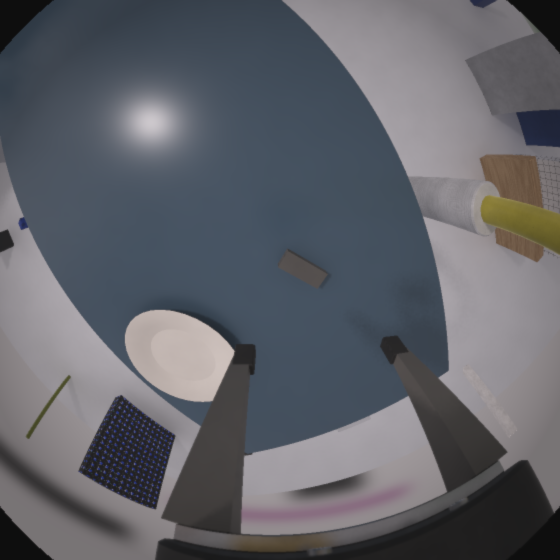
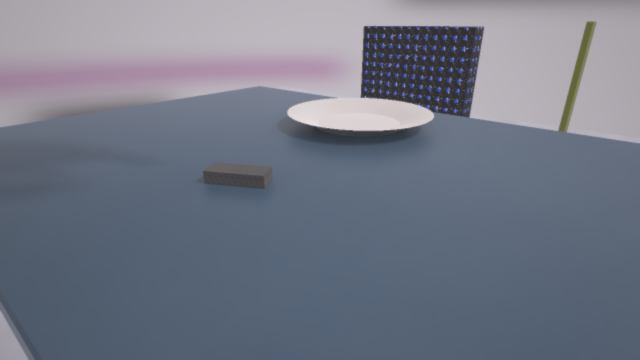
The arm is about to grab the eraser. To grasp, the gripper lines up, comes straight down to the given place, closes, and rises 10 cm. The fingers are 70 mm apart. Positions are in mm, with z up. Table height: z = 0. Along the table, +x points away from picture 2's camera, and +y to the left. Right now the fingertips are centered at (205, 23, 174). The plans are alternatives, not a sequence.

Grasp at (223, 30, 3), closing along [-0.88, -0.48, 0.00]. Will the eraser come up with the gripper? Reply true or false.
true

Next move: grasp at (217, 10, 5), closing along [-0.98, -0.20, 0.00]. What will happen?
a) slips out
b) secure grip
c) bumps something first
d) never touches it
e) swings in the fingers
a

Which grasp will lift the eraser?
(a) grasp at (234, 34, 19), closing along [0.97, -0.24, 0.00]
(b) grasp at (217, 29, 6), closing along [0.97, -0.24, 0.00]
(b)

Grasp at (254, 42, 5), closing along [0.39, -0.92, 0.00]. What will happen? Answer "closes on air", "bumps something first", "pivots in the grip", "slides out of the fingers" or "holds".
closes on air

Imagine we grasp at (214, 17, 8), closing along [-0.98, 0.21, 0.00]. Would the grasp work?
Yes.

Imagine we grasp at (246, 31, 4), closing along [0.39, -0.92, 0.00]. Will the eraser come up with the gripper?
No.

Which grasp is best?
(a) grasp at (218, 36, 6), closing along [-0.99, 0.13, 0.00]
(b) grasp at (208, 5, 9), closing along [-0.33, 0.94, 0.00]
(a)

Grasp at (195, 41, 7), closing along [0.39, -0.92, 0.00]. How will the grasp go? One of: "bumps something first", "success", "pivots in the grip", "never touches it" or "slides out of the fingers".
slides out of the fingers
